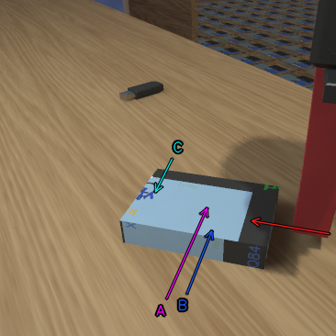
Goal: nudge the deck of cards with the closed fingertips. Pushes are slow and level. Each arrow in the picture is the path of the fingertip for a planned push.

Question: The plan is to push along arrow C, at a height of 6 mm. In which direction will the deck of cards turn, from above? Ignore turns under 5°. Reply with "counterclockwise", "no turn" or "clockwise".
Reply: counterclockwise

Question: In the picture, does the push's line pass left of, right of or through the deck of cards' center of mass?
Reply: Left of it

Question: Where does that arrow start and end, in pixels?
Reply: From [172, 158] to [155, 191]
